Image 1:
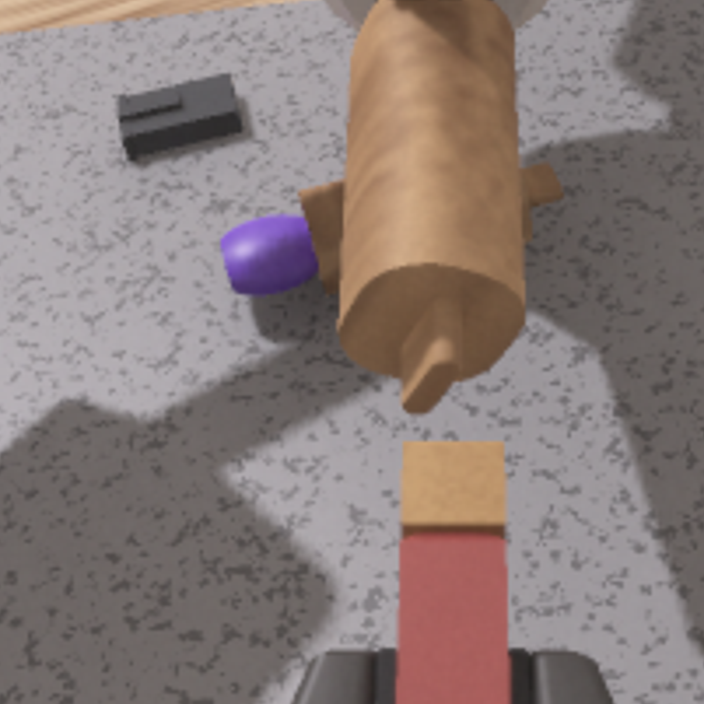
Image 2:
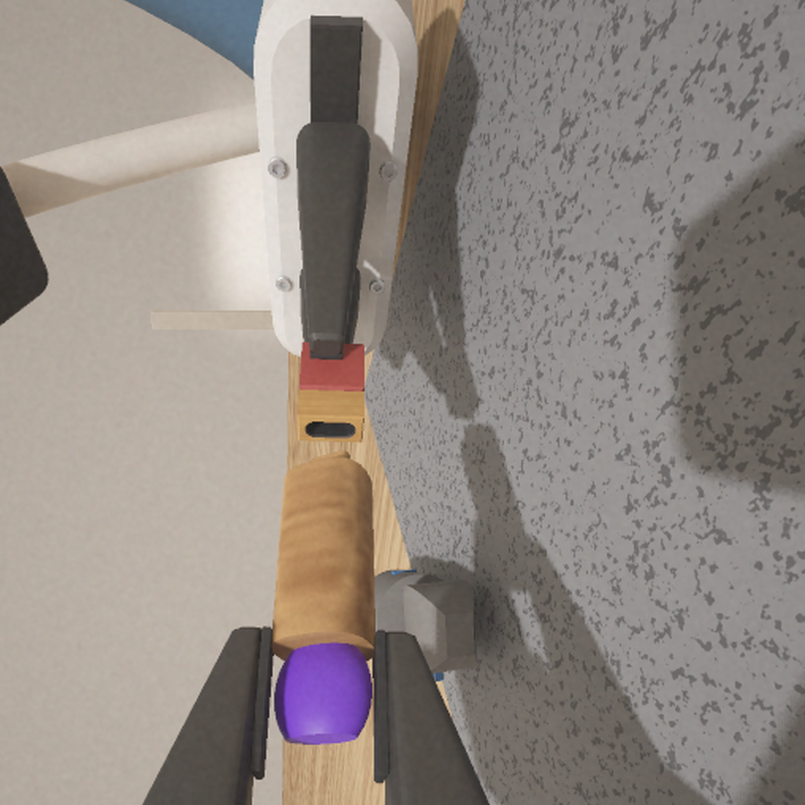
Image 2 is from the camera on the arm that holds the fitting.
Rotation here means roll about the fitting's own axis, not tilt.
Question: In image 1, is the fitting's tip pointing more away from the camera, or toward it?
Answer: Toward

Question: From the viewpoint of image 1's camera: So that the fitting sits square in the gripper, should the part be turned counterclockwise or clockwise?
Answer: Counterclockwise

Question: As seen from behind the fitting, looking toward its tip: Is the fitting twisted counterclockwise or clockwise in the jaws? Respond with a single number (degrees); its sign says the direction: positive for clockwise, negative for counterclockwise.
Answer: -25

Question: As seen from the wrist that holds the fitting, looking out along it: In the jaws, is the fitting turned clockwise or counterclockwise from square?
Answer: Counterclockwise
